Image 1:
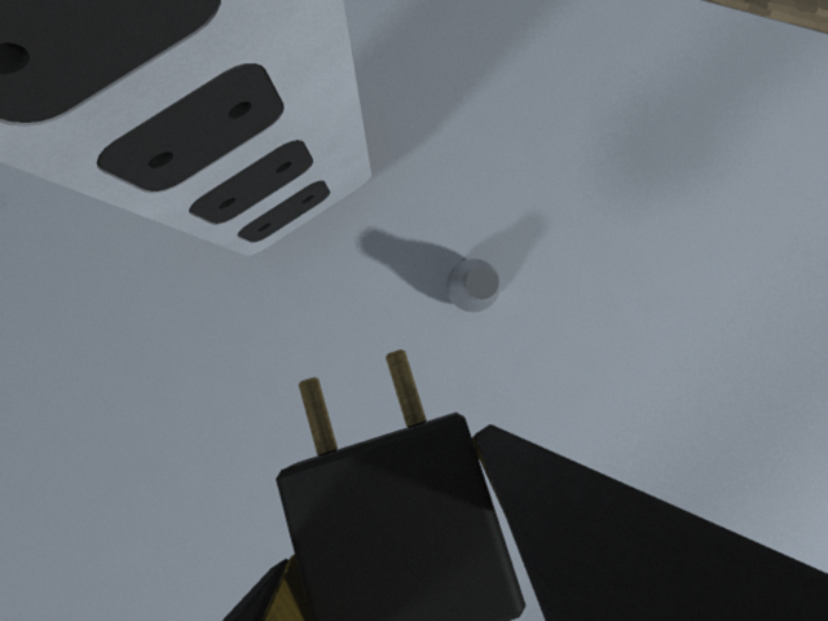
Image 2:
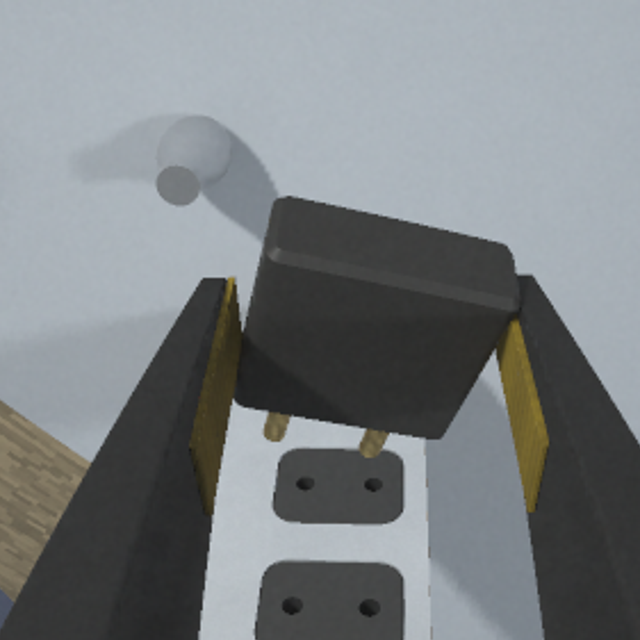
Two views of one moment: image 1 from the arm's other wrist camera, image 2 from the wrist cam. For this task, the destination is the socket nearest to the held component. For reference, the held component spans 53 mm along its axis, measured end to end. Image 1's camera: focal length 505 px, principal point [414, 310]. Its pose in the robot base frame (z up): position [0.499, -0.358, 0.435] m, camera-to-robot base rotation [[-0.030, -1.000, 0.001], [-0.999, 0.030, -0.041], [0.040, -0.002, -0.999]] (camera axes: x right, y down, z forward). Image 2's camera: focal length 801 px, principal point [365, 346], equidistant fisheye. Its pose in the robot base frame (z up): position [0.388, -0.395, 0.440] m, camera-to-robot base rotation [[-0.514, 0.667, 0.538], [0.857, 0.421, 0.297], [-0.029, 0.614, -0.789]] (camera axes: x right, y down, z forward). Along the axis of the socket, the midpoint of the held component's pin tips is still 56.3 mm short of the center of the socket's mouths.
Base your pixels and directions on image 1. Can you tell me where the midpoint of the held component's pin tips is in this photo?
[351, 365]
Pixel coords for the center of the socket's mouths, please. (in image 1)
[200, 135]
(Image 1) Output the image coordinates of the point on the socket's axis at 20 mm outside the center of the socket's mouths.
[255, 217]
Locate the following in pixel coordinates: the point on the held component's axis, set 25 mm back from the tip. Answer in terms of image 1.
[385, 485]
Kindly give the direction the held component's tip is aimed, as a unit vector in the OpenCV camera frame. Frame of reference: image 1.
[-0.30, -0.94, 0.17]
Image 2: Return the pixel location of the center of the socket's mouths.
[330, 607]
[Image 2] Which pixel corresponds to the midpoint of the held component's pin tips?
[321, 442]
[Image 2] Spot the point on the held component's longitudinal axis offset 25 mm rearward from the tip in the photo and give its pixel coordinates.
[353, 363]
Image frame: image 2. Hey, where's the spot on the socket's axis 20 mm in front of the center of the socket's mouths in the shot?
[327, 558]
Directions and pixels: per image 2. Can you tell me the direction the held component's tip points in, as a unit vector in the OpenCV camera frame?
[-0.26, 0.63, 0.73]
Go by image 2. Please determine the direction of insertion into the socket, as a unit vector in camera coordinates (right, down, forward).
[0.01, 0.79, 0.61]
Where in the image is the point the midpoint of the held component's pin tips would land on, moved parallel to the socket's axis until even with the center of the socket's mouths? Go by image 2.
[333, 603]
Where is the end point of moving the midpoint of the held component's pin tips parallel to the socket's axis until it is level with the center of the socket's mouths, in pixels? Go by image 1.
[200, 137]
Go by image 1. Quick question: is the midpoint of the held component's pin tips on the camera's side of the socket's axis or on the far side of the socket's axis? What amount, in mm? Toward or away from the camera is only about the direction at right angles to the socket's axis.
1.0 mm to the far side
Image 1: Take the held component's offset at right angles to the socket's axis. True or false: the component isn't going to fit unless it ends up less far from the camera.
True
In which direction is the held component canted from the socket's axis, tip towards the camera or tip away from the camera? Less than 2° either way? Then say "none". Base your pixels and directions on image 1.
away
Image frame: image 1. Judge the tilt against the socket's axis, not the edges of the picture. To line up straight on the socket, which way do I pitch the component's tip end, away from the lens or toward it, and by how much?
Toward the lens, 9°
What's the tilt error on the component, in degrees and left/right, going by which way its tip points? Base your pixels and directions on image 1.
17° right
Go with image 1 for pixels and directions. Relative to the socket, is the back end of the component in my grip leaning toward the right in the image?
No
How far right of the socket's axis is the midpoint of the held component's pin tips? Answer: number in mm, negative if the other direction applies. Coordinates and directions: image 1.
-0.4
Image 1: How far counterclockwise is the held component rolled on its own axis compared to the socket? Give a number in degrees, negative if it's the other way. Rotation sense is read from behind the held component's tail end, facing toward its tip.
2
